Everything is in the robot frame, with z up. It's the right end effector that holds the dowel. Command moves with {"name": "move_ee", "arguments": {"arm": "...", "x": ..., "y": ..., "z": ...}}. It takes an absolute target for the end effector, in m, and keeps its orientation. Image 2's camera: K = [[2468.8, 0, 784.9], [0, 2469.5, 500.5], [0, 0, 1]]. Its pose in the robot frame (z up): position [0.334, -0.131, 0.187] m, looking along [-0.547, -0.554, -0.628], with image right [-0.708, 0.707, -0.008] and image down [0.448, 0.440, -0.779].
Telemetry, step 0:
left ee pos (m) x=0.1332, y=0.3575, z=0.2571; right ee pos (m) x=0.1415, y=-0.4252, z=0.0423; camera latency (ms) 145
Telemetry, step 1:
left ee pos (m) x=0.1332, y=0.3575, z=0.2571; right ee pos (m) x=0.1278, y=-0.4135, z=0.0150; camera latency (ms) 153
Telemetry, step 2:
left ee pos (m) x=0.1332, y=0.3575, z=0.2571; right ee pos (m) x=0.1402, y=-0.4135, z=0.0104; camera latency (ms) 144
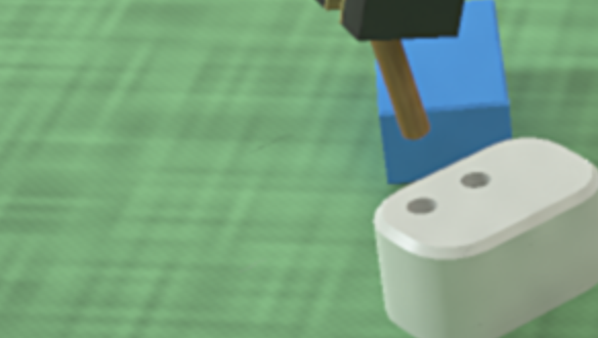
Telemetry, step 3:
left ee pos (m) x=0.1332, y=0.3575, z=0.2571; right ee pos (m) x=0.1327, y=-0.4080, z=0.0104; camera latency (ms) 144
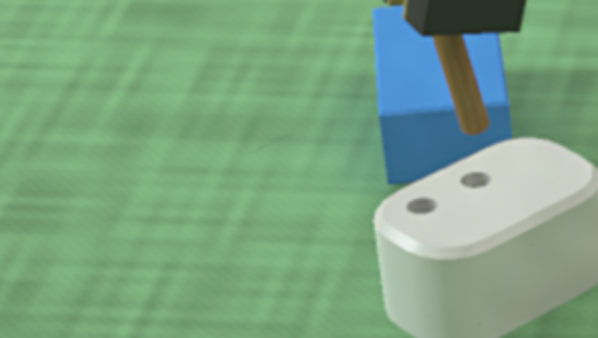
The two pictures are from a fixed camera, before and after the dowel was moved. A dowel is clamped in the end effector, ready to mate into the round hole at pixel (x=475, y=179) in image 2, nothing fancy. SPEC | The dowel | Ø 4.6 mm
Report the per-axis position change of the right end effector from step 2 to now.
x=-0.0075, y=0.0055, z=0.0000

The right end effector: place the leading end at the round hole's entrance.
{"name": "move_ee", "arguments": {"arm": "right", "x": 0.1287, "y": -0.4149, "z": -0.0039}}
